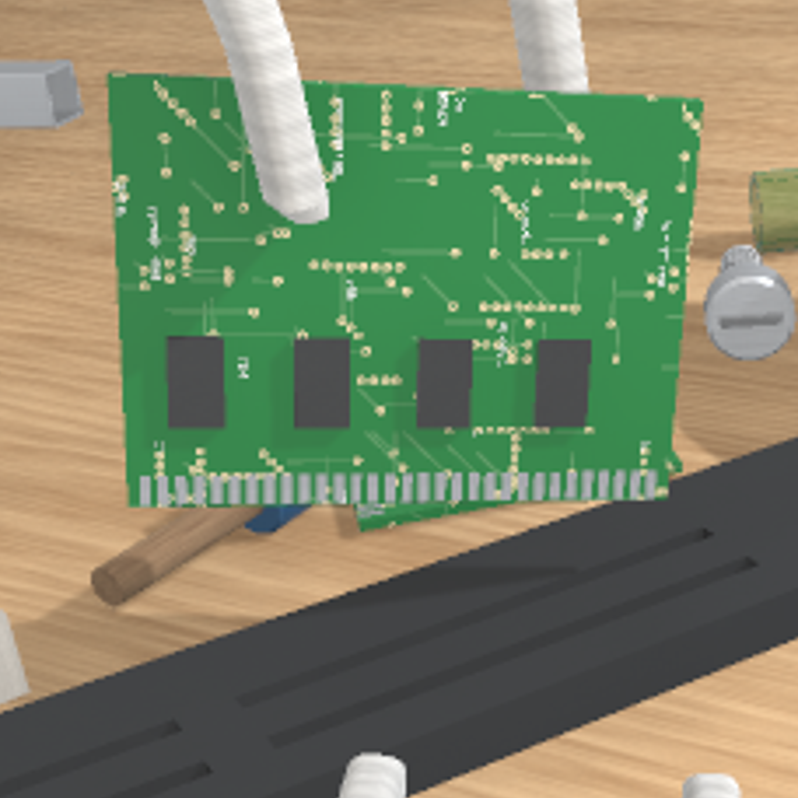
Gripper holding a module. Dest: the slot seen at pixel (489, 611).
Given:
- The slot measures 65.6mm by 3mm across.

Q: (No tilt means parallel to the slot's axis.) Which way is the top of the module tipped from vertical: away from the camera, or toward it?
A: away

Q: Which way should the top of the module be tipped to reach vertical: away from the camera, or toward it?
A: toward

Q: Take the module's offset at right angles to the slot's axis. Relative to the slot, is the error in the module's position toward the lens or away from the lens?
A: Away from the lens

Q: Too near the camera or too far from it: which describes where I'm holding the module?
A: Too far from it.

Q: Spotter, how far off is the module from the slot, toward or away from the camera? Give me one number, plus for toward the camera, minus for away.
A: -2.5 mm

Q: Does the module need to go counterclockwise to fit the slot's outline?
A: Yes

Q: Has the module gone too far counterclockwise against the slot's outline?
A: No

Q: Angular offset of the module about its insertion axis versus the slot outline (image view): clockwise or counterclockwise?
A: clockwise

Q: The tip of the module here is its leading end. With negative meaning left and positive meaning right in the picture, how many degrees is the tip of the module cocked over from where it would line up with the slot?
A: -10°

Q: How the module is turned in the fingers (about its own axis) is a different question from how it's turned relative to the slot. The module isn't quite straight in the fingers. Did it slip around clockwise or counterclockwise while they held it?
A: It slipped around clockwise, 18 degrees.

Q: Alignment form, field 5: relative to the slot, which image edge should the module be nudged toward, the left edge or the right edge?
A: Right edge
